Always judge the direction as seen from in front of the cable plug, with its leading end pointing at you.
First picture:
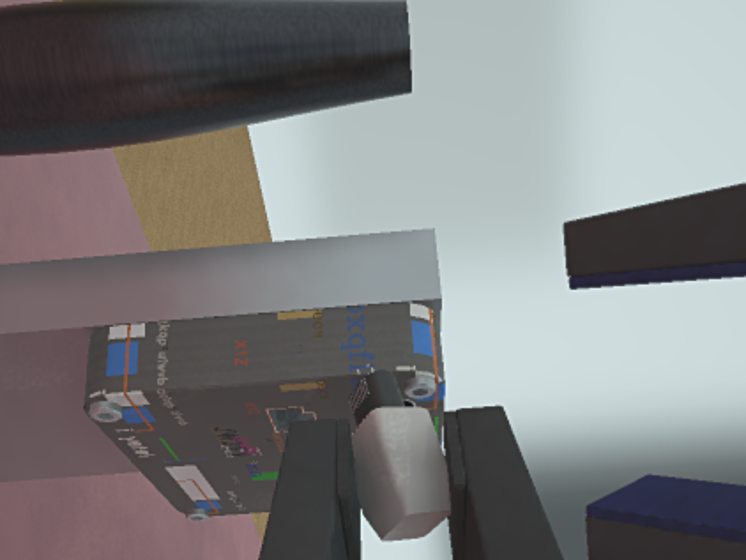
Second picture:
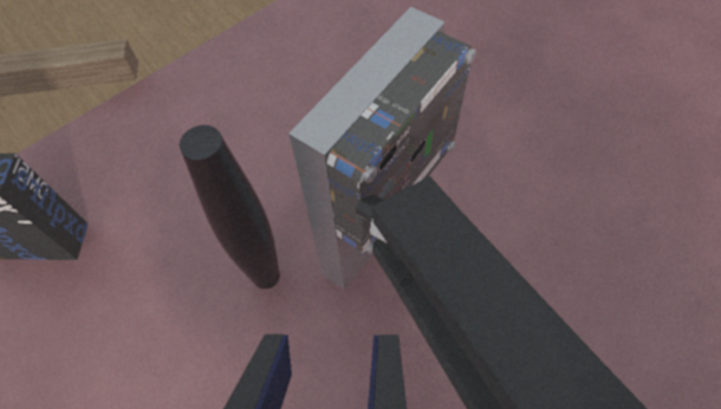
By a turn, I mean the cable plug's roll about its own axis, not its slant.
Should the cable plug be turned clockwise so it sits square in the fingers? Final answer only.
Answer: Yes
